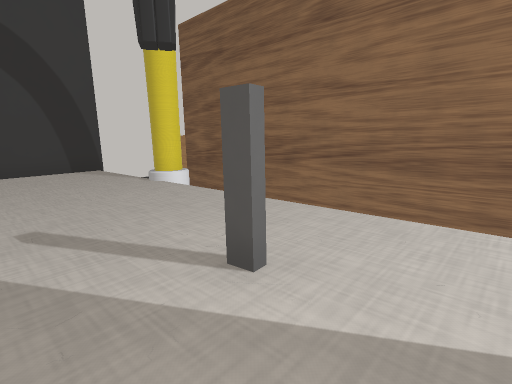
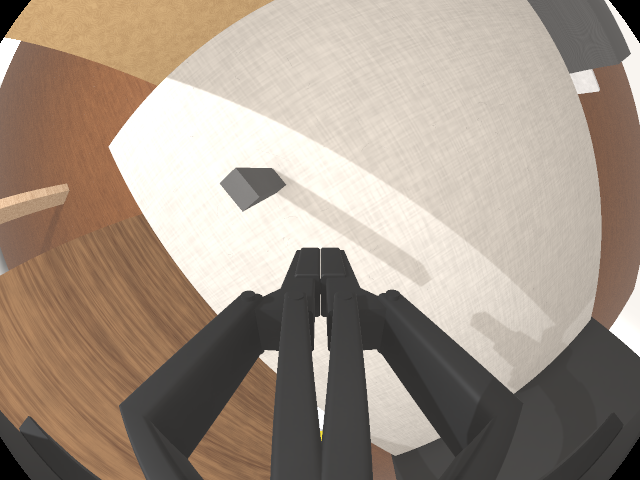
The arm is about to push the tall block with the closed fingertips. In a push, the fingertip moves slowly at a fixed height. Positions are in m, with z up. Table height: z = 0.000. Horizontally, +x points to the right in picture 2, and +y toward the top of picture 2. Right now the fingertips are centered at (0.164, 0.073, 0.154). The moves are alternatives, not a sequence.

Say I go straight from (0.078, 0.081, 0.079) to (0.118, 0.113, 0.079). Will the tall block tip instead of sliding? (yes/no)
yes

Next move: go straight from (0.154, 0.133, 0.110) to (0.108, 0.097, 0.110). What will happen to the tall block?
It starts to tip over.
